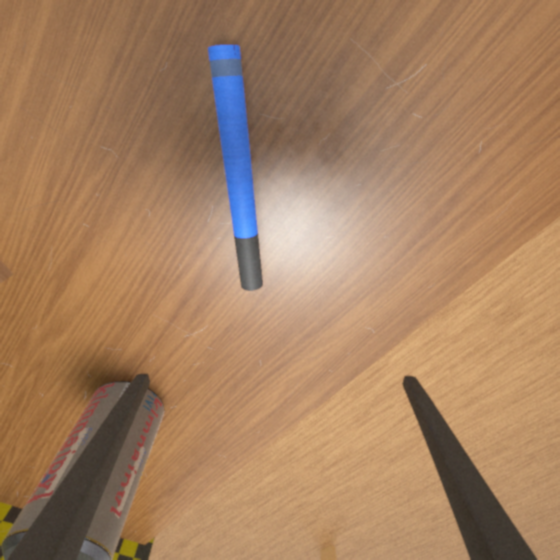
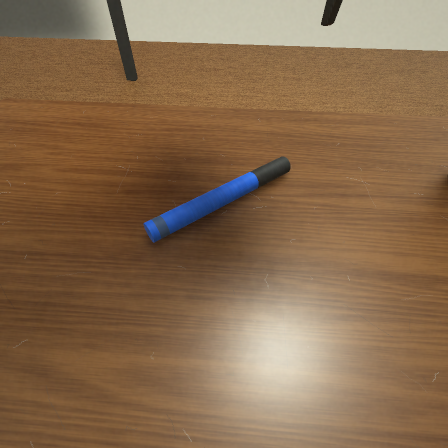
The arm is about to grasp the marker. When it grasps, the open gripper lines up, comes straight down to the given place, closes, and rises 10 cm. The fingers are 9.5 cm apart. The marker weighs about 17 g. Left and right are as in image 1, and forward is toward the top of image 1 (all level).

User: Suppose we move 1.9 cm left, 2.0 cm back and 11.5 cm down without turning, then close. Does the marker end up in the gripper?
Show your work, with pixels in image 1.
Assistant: Open fingertips: (184, 274) and (317, 275)
Their height above the table: 0.7 cm
Way in: clear.
The fingers overlap it by 0.9 cm from their tips.
Width at the pads: 1.6 cm
Once gripped, the pads press on it head-on.
Weight: about 17 g
Center of mass: (240, 187), 6.2 cm horizontally from the middle of where it's gripped
The pads can hold that.
Answer: Yes.
